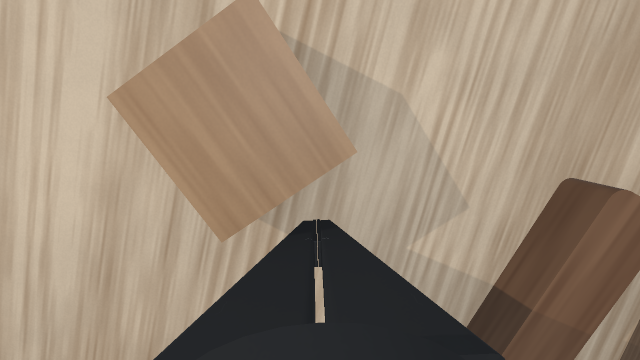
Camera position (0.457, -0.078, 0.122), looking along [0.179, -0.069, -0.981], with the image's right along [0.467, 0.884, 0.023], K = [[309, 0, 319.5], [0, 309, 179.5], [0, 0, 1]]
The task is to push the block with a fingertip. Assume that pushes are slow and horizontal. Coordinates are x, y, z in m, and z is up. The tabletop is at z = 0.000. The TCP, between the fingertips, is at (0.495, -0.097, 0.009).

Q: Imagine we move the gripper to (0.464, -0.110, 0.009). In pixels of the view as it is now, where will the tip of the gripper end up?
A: (245, 178)

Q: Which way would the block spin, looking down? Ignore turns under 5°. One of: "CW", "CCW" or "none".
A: CW

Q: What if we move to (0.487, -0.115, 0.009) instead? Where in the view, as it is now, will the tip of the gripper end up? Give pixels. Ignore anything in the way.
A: (265, 235)

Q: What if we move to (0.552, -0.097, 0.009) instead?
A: (380, 345)

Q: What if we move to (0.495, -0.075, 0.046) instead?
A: (392, 241)
